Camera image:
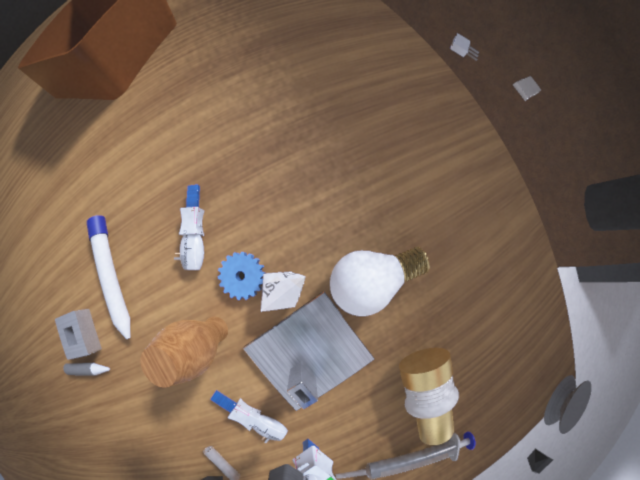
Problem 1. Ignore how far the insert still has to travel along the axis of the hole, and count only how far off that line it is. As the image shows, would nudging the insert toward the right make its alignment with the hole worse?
Yes
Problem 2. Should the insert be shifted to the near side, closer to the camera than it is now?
Yes
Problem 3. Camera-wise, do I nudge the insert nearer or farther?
nearer
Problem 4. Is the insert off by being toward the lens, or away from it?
Away from the lens, 20 mm.
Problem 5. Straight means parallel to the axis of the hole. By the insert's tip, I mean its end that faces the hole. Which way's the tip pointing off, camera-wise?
Away from the camera.
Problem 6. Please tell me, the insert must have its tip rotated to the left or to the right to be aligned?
To the right.
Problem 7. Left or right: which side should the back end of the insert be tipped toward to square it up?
Left
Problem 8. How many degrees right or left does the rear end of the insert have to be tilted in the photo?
2° left.
